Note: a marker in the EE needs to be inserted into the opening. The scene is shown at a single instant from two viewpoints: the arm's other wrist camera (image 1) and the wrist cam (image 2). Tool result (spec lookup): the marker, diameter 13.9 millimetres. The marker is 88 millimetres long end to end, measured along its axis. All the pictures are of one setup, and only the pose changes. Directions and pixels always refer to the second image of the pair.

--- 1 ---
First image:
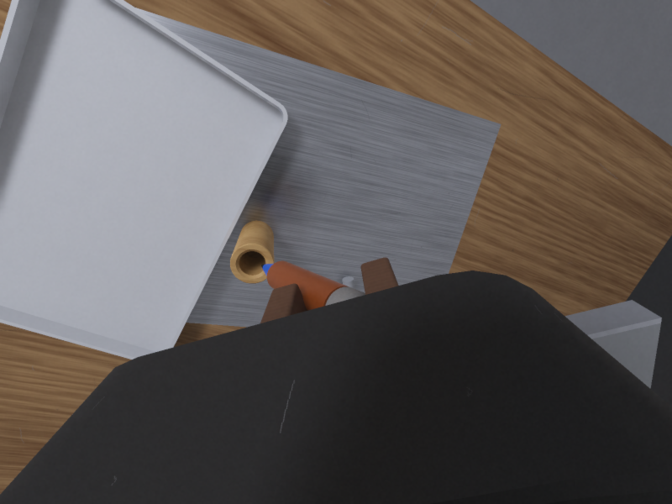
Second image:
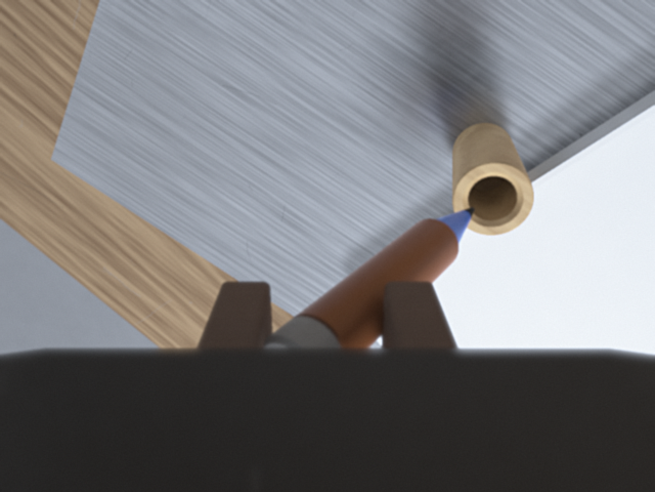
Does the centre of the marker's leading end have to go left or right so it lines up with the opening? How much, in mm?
6.2 mm right

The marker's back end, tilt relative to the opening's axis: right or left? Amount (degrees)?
22° left
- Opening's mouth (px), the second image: [492, 200]
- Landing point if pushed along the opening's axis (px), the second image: [471, 199]
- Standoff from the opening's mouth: 8.9 mm

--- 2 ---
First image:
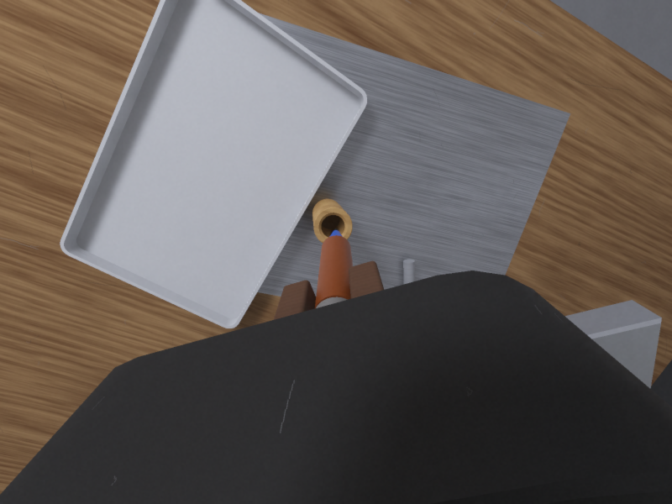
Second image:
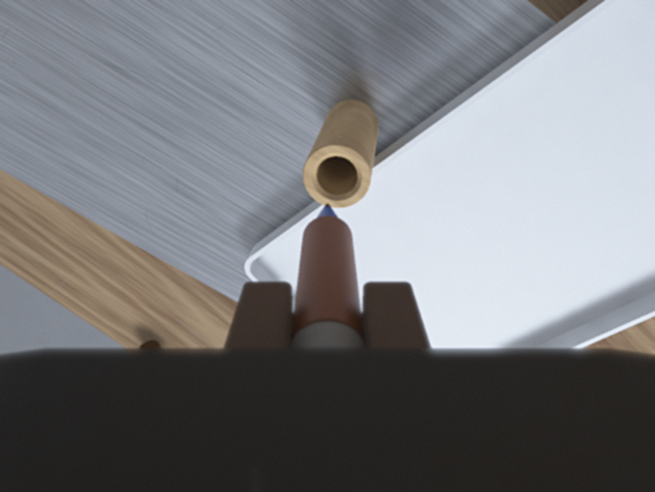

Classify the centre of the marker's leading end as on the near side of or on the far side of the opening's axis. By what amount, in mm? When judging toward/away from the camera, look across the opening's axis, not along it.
2.1 mm to the far side

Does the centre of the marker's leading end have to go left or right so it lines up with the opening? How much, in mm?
0.2 mm right

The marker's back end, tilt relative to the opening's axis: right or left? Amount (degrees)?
6° right

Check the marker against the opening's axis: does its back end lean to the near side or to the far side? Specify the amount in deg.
8° to the near side
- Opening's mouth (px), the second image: [336, 177]
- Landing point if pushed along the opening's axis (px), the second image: [334, 182]
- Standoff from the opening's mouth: 18.6 mm
